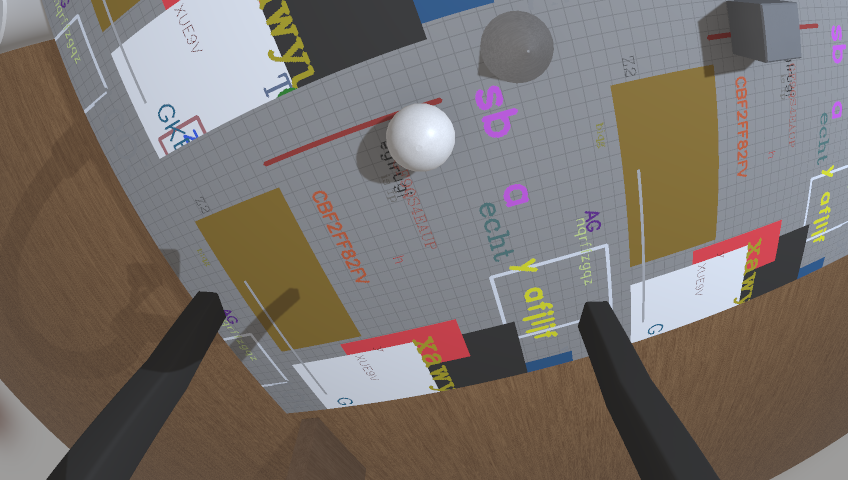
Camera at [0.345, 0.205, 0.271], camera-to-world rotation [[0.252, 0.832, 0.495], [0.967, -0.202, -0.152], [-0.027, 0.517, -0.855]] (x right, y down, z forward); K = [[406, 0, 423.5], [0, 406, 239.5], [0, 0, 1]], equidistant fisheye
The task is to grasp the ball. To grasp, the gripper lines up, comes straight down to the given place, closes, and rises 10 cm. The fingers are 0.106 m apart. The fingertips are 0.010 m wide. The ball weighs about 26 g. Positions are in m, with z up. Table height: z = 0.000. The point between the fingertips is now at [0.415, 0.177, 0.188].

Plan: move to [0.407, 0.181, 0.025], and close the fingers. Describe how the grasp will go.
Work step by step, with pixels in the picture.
Open fingertips: [337, 126] and [506, 127]
Their height above the table: 0.025 m
Way in: clear.
The fingers overlap it by 0.018 m from their tips.
Width at the pads: 0.041 m
Once gripped, the pads press on it about 20° from head-on.
Weight: about 26 g
Center of mass: [420, 137], 0.009 m horizontally from the middle of where it's gripped
The pads can hold that.
Answer: It's held firmly, and lifts cleanly.
